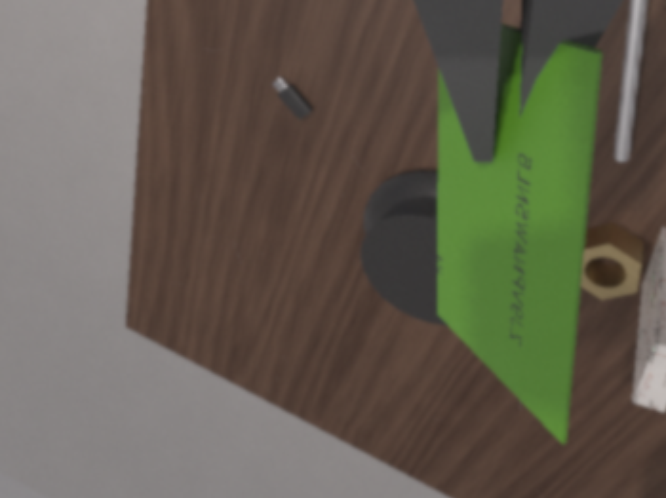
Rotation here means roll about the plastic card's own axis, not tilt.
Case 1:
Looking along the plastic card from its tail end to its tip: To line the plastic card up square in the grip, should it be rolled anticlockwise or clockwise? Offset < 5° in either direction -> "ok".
Clockwise

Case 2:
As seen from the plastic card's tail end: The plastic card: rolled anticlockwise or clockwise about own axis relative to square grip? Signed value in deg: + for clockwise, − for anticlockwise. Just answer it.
-31

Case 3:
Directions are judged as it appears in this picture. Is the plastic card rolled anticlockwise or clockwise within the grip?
Anticlockwise
